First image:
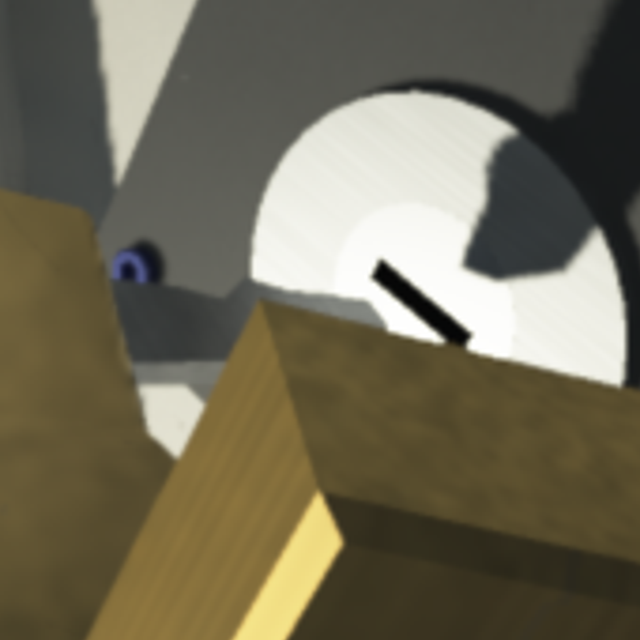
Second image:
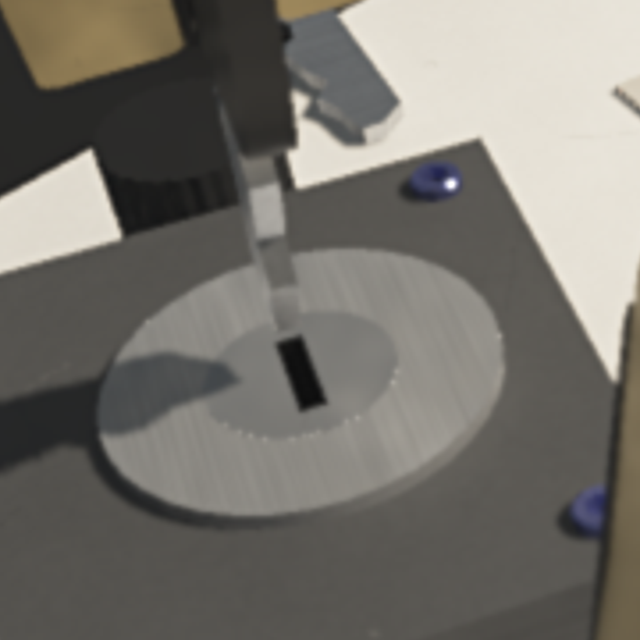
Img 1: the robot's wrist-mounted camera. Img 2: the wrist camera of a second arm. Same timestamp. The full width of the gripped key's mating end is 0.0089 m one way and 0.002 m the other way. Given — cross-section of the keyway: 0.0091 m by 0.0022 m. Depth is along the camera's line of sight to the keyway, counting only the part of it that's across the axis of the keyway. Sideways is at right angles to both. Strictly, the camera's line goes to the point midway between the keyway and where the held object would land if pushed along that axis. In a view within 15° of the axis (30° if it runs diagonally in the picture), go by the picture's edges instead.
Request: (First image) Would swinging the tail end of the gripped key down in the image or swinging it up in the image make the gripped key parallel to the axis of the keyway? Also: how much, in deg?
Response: 14° down
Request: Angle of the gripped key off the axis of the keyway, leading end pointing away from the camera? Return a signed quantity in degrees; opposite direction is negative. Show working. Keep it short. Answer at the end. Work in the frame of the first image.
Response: Leading end at (374, 322)
10 mm back along its center line: (253, 324)
If it were straight, that would be at (283, 353)
The difference has a component of 23.2 px away from the camera
At about 11.3 px/mm, that's 23.2 / 11.3 = 2.1 mm
Its tail end leans asin(2.1 / 10) = 12° that way, so its leading end points toward the camera
So: -12
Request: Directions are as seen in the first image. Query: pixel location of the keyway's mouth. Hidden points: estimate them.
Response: (420, 305)
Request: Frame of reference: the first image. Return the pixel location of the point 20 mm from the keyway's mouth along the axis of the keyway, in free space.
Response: (240, 367)
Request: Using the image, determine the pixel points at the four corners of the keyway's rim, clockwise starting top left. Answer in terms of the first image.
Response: (380, 254), (476, 333), (462, 357), (368, 277)
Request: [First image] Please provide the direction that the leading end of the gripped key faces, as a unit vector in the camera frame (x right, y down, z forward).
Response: [0.92, 0.03, 0.40]
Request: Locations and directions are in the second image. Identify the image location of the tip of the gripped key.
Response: (284, 315)
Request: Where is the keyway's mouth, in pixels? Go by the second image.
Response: (301, 373)
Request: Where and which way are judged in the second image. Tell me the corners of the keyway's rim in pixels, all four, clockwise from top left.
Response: (274, 342), (302, 334), (328, 404), (300, 413)
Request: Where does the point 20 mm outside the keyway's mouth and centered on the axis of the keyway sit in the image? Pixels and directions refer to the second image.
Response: (238, 160)
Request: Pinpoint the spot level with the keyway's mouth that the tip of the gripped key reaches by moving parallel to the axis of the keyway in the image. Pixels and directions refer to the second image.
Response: (300, 372)
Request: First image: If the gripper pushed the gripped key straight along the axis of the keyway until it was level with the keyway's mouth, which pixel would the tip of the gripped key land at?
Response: (421, 305)
